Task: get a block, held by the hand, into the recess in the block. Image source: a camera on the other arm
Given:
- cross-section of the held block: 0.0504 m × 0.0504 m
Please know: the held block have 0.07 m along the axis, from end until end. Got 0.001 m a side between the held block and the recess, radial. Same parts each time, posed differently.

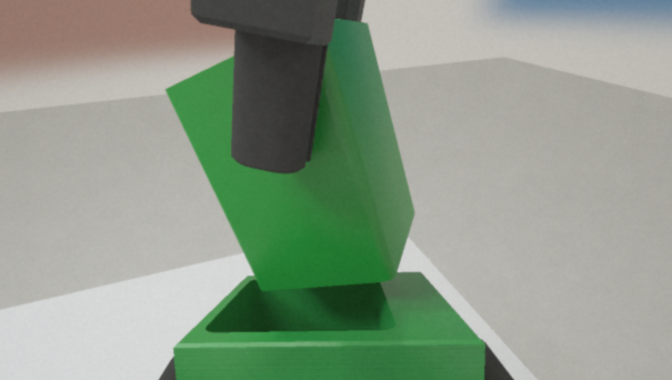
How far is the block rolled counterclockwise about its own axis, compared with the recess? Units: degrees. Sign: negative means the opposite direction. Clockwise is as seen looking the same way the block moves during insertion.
-21
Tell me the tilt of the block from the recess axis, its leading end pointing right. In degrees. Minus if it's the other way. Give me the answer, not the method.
17
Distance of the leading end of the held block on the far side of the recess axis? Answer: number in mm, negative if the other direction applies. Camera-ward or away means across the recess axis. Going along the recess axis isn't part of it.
18
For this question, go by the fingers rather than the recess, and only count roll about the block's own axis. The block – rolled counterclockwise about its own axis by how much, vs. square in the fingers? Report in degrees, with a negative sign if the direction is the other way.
-11
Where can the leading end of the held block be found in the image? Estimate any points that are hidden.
(342, 248)
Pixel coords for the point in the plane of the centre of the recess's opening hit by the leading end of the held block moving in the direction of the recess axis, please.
(343, 281)

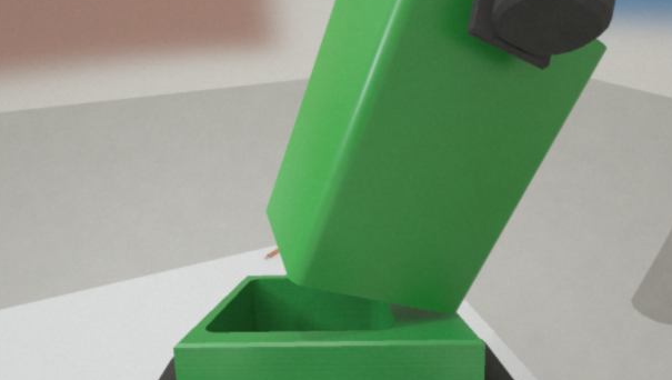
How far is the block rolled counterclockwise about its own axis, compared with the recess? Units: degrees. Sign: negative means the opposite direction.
21
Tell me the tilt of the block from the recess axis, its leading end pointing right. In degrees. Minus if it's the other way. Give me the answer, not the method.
-23
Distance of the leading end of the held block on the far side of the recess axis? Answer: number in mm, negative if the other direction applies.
-6
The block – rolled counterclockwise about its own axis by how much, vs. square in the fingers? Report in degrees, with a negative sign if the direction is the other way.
5
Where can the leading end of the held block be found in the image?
(351, 255)
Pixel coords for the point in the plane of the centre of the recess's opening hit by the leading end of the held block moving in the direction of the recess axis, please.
(352, 302)

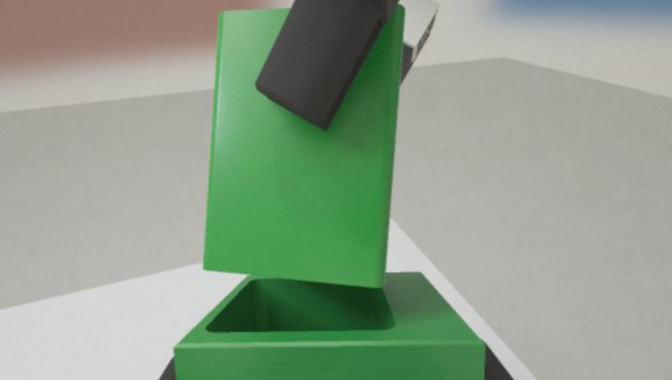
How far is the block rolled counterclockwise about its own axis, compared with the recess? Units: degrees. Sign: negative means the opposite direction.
-8
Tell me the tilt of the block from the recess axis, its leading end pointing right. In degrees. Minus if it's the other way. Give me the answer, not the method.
-7
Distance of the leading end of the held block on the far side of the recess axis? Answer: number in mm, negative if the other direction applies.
-1
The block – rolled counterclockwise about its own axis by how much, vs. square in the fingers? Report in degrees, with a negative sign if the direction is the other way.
0
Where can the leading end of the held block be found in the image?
(308, 269)
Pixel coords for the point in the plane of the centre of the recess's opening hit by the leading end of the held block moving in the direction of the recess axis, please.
(310, 298)

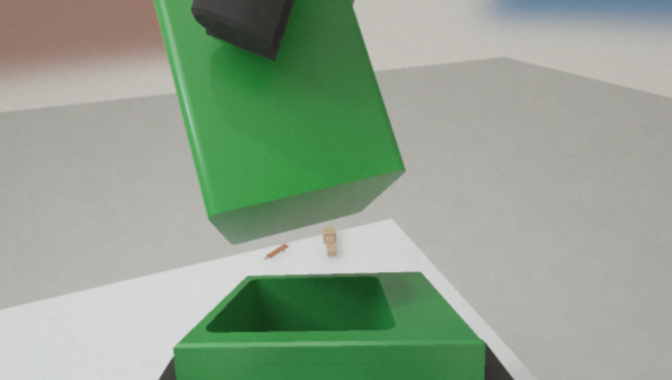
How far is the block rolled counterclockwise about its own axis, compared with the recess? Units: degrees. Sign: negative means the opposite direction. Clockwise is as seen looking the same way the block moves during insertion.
14
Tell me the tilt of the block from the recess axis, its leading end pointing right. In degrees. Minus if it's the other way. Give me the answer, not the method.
13
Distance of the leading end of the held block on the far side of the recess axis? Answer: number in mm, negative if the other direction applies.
-6
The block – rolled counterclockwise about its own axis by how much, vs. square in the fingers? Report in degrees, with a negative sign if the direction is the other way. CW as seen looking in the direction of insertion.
16
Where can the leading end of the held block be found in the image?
(304, 214)
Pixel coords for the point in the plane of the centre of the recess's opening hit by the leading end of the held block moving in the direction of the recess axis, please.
(308, 304)
